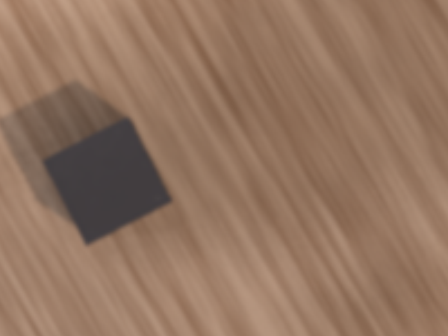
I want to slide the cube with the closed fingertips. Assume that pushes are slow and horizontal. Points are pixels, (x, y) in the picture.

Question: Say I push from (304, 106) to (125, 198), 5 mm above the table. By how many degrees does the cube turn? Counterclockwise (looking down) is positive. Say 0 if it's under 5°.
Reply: -33
